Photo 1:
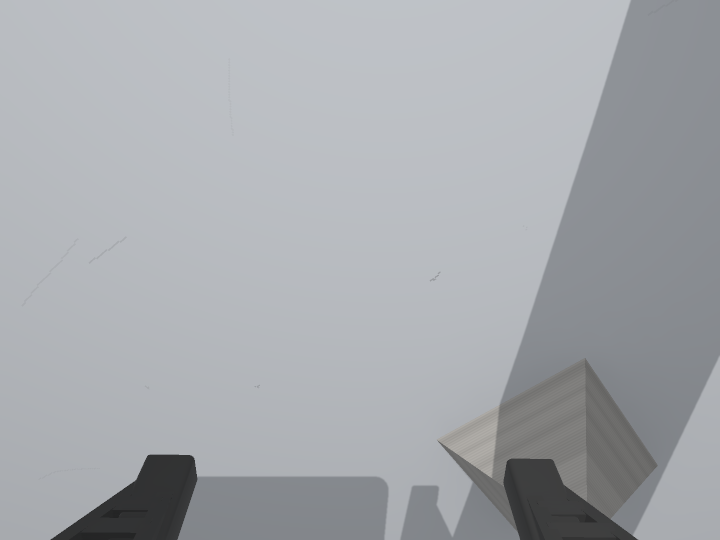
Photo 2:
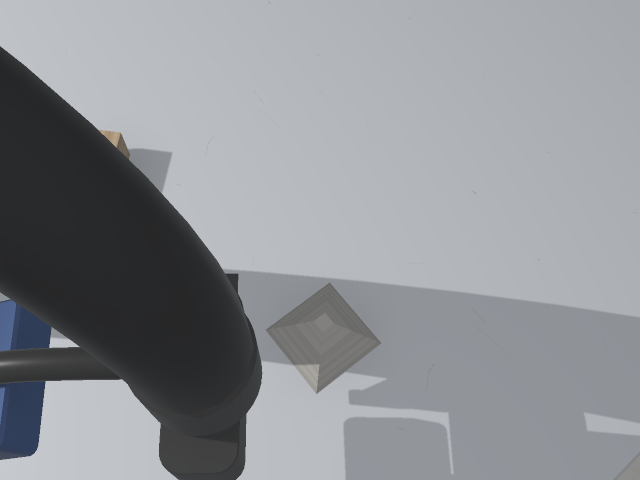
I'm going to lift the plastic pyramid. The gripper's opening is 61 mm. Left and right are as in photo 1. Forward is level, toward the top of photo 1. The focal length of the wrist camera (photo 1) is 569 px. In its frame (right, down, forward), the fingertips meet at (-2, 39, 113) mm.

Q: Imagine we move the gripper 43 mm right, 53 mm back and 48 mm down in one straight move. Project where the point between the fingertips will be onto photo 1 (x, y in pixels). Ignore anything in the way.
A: (491, 481)

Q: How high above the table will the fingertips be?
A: 20 mm

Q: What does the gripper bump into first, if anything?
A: The plastic pyramid

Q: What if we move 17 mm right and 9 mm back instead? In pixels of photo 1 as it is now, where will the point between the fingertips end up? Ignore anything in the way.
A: (431, 501)

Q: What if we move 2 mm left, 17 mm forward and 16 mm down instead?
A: (339, 354)

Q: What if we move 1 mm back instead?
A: (350, 473)
